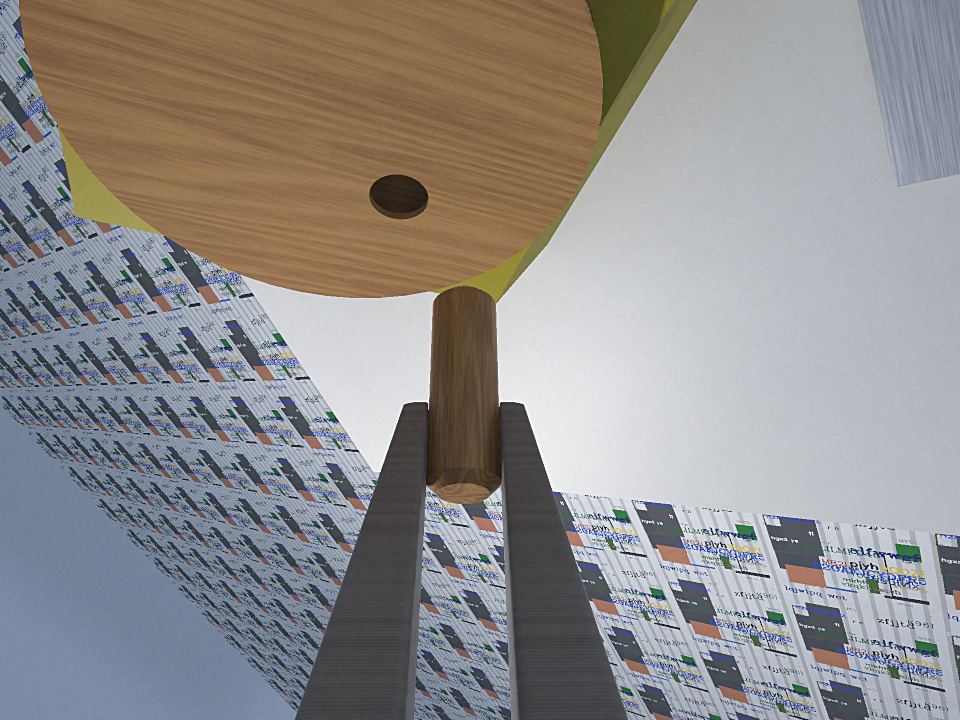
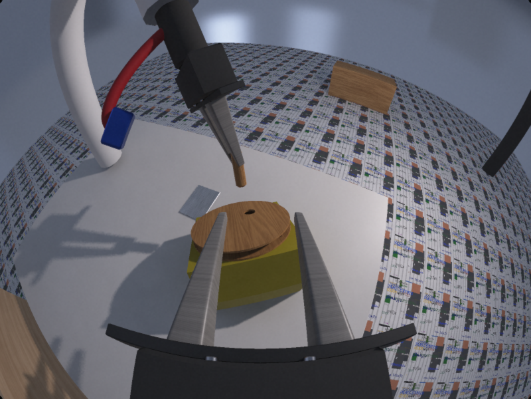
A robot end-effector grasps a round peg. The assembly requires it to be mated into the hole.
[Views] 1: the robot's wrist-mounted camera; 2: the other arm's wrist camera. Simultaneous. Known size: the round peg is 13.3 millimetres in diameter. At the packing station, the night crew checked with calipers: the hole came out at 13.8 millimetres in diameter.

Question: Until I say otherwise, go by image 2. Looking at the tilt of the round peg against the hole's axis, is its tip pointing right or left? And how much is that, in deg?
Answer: 0 deg

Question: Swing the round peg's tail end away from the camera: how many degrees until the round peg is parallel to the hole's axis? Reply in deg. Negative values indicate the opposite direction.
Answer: 0

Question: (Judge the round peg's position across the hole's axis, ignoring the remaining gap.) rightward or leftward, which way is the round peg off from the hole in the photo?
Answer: leftward

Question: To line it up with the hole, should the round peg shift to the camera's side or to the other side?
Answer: the camera's side

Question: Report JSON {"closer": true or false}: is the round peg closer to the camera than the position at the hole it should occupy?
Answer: {"closer": false}
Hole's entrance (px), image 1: (398, 197)
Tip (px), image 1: (464, 299)
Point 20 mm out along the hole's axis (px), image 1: (393, 262)
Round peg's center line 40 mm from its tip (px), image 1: (463, 475)
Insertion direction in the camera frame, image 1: [-0.01, -0.83, 0.56]
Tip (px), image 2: (241, 186)
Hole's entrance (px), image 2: (249, 211)
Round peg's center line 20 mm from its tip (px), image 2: (238, 170)
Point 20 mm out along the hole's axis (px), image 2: (246, 196)
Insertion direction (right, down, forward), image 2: [0.12, 0.92, 0.38]
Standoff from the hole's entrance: 29.0 mm
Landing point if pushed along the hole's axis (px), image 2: (245, 207)
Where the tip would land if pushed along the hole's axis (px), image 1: (464, 203)

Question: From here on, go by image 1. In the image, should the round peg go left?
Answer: Yes

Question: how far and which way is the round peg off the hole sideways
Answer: 15.4 mm right
